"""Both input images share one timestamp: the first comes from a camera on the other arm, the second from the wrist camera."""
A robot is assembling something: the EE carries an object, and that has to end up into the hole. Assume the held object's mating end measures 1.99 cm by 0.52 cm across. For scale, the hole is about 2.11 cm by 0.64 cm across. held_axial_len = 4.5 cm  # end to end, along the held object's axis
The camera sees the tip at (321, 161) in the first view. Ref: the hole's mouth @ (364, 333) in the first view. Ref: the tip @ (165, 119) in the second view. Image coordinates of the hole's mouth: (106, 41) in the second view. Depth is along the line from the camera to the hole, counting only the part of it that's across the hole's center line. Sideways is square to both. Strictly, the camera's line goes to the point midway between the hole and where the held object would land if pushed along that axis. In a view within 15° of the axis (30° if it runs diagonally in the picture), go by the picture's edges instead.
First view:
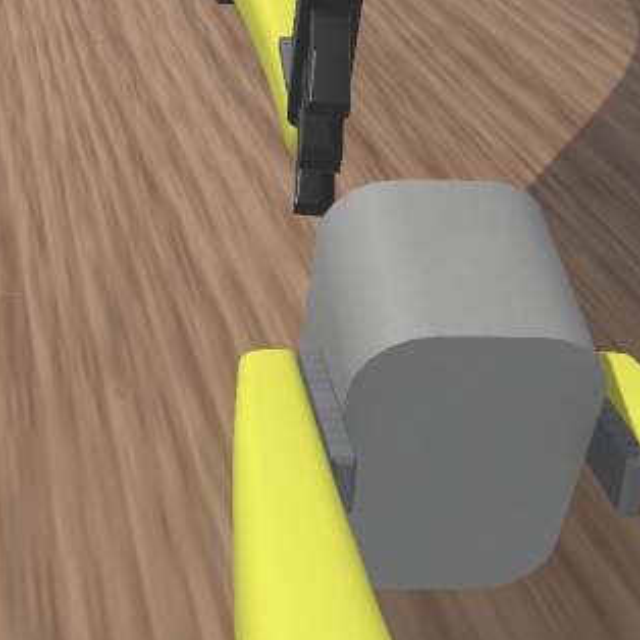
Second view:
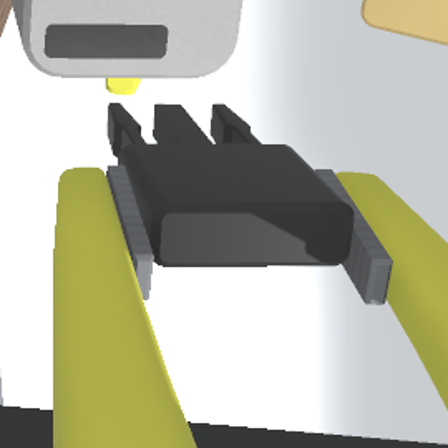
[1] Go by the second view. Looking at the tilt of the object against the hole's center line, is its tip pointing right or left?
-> left

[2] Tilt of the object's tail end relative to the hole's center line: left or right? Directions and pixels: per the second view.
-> right

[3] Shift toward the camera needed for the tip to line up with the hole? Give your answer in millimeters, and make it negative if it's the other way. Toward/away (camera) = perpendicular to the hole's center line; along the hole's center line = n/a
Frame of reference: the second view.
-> 4

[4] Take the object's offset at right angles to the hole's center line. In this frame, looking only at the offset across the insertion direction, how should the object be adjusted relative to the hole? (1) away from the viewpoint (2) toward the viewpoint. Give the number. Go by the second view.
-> 2

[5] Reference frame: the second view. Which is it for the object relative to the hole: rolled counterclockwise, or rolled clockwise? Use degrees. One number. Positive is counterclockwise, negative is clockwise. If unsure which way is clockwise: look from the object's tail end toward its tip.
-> 0

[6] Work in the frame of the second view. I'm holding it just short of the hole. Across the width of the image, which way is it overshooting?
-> To the right.

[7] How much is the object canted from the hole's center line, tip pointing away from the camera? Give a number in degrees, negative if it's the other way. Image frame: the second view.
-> 7

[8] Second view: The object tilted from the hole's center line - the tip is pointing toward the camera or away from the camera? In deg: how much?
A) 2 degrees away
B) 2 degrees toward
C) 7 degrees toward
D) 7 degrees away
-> D
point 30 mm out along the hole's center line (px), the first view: (329, 172)
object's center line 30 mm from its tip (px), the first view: (324, 33)
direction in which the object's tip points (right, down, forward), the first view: [-0.14, 0.62, -0.78]
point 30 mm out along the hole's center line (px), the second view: (139, 118)
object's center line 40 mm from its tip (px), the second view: (242, 222)
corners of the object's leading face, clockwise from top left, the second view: (108, 102), (225, 103), (222, 135), (106, 135)
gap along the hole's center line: 26 mm
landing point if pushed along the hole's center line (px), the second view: (134, 53)
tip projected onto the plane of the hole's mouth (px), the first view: (350, 300)

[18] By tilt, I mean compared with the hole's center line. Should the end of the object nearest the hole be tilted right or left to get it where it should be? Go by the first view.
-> right

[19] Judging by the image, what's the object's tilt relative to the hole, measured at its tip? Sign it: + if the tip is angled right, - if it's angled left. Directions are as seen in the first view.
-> -8°
